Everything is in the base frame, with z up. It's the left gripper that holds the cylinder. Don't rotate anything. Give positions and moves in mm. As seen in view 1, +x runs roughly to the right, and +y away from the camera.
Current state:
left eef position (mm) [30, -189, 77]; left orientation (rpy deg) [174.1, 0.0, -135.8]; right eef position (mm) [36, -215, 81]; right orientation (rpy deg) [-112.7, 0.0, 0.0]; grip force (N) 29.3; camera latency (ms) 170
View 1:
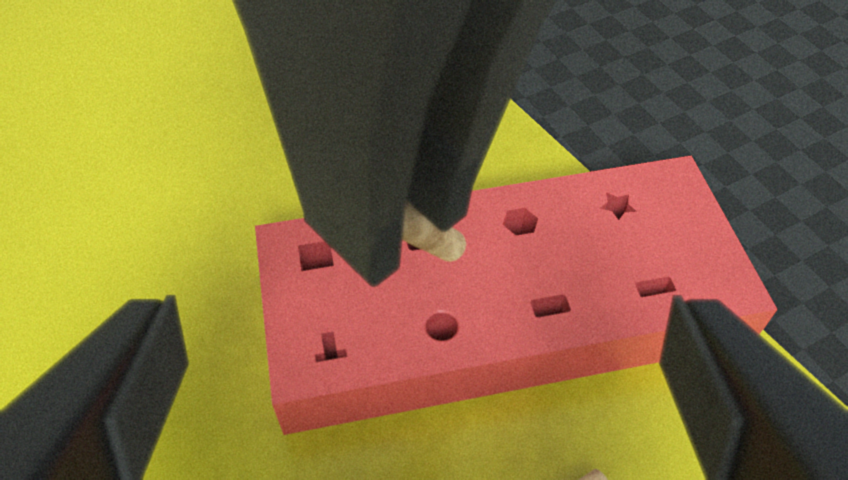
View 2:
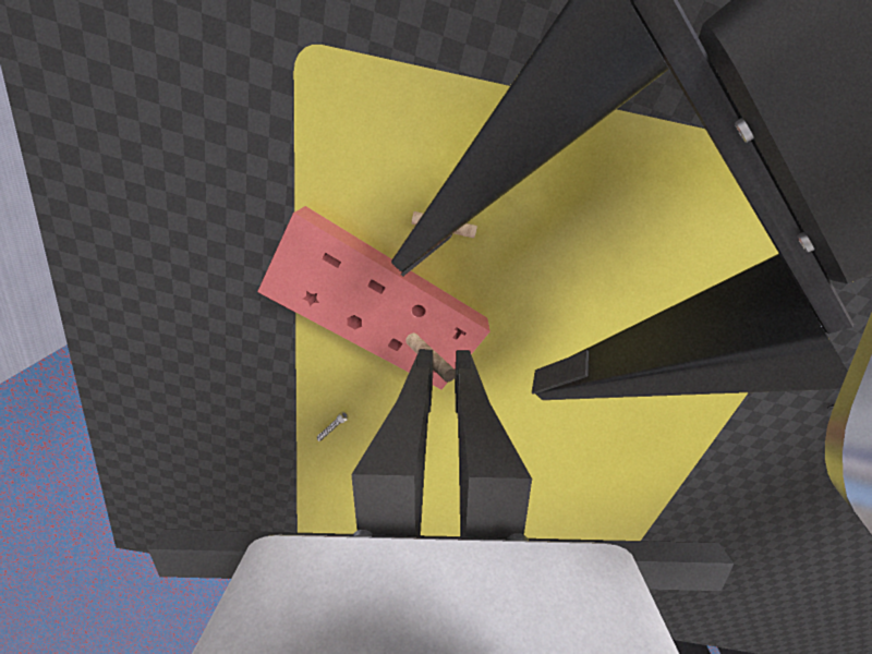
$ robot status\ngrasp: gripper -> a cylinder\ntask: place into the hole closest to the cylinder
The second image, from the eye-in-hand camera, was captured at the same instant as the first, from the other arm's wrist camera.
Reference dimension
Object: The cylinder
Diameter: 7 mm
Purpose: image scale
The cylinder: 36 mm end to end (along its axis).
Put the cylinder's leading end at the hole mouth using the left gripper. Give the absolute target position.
[29, -189, 43]

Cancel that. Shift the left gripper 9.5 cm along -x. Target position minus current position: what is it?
[-95, 0, 0]
